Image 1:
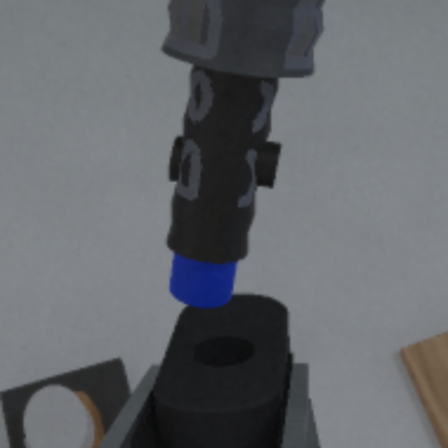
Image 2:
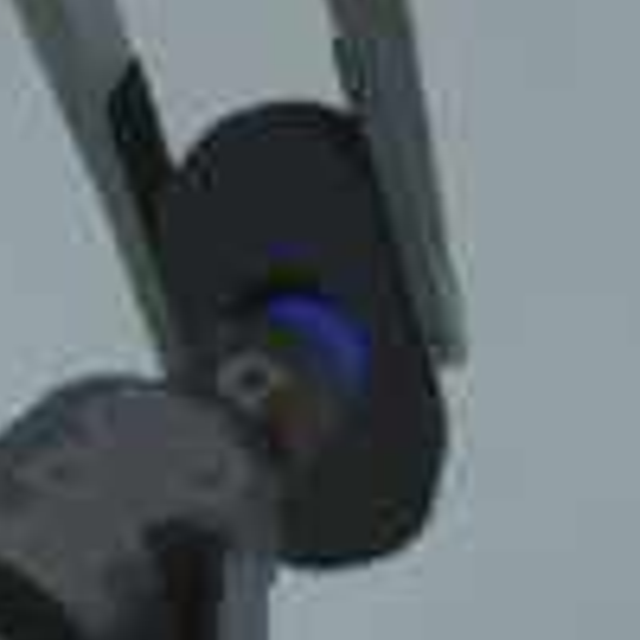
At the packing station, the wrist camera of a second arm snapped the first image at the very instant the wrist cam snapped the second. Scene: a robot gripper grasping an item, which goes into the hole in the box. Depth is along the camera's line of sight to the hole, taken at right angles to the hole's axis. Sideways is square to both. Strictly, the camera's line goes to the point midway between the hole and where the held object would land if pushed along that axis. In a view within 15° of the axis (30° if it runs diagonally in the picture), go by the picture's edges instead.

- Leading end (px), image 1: x=200, y=293
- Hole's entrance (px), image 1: x=223, y=350
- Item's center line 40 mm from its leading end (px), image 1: x=239, y=50
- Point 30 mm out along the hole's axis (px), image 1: x=213, y=178
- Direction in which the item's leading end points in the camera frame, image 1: [-0.20, 0.83, 0.52]
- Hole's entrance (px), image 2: x=288, y=330
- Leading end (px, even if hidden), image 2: x=305, y=354
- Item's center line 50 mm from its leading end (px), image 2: x=73, y=580
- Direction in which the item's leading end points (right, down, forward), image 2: [0.32, -0.44, 0.84]
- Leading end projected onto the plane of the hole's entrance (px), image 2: x=320, y=319
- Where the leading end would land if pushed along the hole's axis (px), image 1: x=204, y=352

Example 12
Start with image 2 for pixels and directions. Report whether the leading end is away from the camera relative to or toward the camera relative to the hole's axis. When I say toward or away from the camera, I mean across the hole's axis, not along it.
Toward

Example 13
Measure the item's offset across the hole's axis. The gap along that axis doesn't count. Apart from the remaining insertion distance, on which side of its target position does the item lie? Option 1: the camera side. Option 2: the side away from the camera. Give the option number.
1

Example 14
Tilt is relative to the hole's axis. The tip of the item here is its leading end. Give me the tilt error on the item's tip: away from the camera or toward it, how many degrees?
Toward the camera, 6°

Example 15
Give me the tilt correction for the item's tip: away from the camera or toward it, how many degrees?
Away from the camera, 6°

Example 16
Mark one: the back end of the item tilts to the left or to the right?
left

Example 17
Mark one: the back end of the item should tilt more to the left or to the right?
right

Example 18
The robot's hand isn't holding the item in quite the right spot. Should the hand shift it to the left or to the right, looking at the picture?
It should shift it to the left.
